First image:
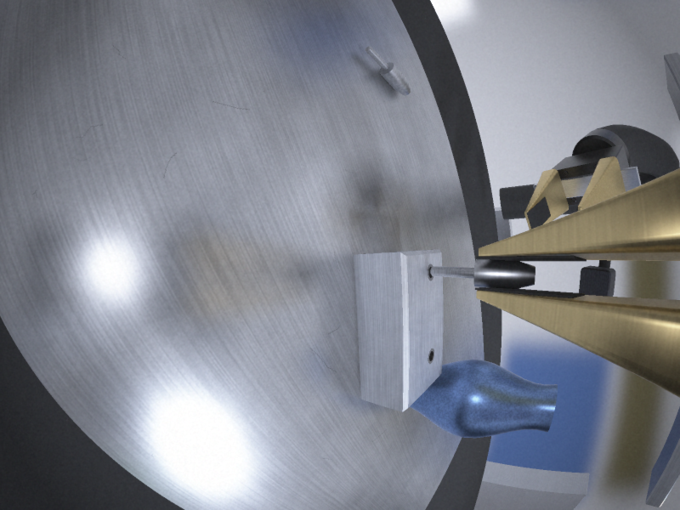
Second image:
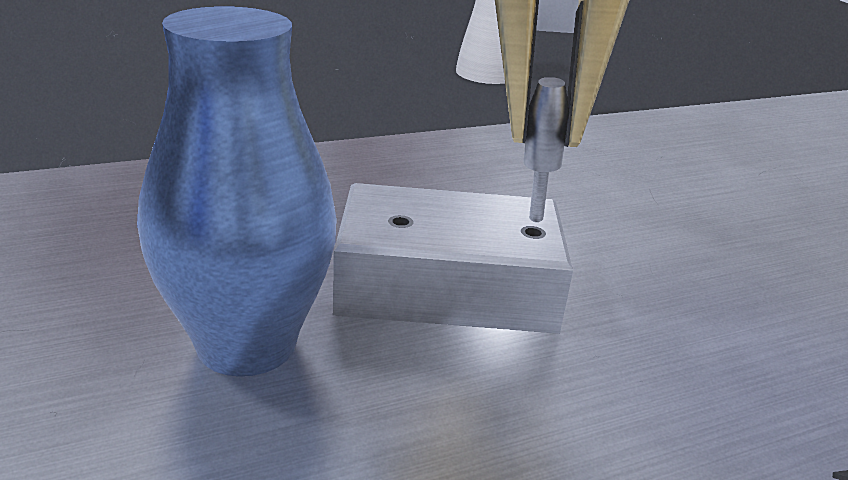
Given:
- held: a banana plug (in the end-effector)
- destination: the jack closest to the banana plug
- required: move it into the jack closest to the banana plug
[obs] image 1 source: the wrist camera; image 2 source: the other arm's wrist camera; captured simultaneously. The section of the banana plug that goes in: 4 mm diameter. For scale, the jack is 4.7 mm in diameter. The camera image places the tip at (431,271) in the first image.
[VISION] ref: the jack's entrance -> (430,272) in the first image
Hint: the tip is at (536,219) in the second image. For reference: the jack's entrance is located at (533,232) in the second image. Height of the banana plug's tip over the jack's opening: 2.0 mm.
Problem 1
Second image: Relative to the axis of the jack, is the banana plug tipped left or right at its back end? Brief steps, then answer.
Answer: Tip at (536,219)
30 mm back along its center line: (547,121)
If it were straight, that would be at (553,118)
The difference has a component of 5.6 px left
At about 3.93 px/mm, that's 5.6 / 3.93 = 1.4 mm
Its back end leans asin(1.4 / 30) = 3° that way, so its tip points right
Answer: left
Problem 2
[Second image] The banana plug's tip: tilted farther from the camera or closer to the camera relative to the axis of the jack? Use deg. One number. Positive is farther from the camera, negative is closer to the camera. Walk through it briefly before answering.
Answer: Tip at (536,219)
30 mm back along its center line: (547,121)
If it were straight, that would be at (553,118)
The difference has a component of 3.2 px closer to the camera
At about 1.4 px/mm, that's 3.2 / 1.4 = 2.3 mm
Its back end leans asin(2.3 / 30) = 4° that way, so its tip points farther from the camera
Answer: +4
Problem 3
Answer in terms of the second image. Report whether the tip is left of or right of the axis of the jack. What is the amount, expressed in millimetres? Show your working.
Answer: Tip at (536,219), jack at (533,232)
Gap along the axis ≈ 2.0 mm
Pushed straight in, it lands at (535,225)
Its miss has a component of 0.7 px right
Scale that way ≈ 3.64 px/mm
Offset = 0.7 / 3.64 = 0.2 mm
Answer: 0.2 mm right
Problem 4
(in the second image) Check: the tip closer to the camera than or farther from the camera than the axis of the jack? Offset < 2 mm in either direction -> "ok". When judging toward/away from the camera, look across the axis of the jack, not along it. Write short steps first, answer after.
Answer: The second image: tip at (536,219), jack at (533,232)
The first image: tip at (431,271), jack at (430,272)
Let g be the gap along the axis, d the offset away from the second image's camera, and s the offset to the right in the second image
s ≈ 0.2 mm
In the second image it looks 3.6 mm out along the axis: 0.87 g + 0.49 d = 3.6
In the first image it looks 0.3 mm out along the axis: 0.92 g - 0.38 d + 0.03 s = 0.3
Solving: g = 1.9 mm, d = 3.9 mm
Answer: farther
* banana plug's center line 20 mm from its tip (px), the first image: (481,273)
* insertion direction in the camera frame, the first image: [-0.74, 0.03, 0.67]
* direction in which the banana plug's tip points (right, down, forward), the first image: [-0.79, -0.03, 0.61]
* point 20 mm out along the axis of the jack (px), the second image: (544,166)
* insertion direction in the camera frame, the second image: [-0.07, 0.86, 0.51]
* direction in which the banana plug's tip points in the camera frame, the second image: [-0.01, 0.82, 0.57]
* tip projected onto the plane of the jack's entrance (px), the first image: (427,271)
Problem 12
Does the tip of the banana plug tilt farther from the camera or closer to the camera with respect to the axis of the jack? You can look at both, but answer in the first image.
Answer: closer
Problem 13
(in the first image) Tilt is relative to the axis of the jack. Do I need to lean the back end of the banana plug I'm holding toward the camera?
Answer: Yes.
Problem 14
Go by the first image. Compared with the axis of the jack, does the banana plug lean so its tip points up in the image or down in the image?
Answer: up
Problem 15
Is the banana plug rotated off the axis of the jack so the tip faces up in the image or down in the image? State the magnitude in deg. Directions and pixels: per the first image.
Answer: 3 deg up
